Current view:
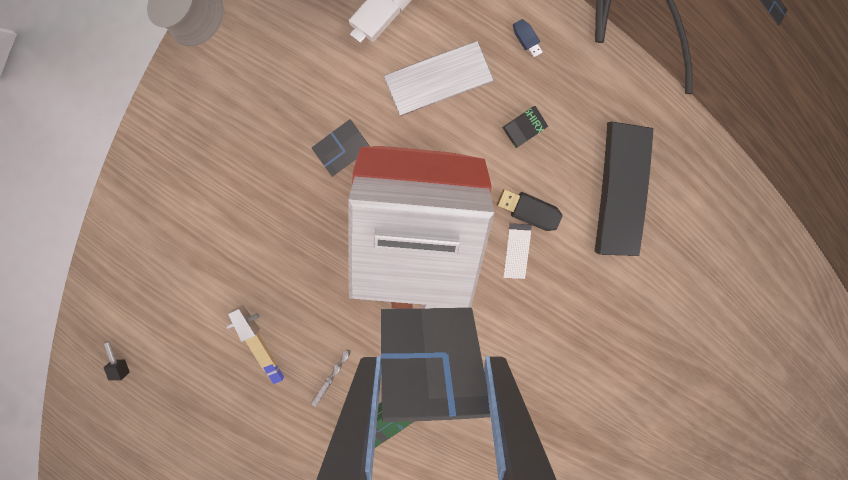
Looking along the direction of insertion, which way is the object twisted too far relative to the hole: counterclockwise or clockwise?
counterclockwise

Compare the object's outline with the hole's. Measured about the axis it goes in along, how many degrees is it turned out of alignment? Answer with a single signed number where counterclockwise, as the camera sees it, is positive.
+3 degrees

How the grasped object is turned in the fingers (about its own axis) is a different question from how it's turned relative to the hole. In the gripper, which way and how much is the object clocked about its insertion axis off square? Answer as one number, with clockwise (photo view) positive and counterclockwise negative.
3°

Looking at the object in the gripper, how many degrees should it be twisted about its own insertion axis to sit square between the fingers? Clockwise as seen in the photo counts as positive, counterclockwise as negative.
-3°

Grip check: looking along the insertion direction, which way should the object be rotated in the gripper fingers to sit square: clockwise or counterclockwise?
Counterclockwise

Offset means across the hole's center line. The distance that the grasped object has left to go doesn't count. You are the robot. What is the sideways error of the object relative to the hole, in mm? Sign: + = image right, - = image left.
+3.1 mm

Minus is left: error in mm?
3.1 mm

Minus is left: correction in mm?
-3.1 mm

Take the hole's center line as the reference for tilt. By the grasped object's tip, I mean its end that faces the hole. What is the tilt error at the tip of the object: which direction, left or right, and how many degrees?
Left, 4°

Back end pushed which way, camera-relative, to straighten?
Toward the camera.

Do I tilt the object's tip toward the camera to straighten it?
No.

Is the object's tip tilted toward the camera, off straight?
Yes.
